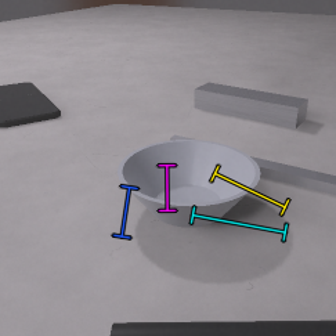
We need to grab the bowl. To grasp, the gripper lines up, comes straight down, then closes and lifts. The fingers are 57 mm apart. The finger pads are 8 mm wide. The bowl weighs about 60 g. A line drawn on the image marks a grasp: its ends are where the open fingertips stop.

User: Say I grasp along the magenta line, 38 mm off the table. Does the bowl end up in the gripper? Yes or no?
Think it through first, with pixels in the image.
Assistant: Open fingertips: (167, 165) and (167, 210)
Way in: clear.
Between the pads: nothing. They close 6 mm short of it.
Answer: No
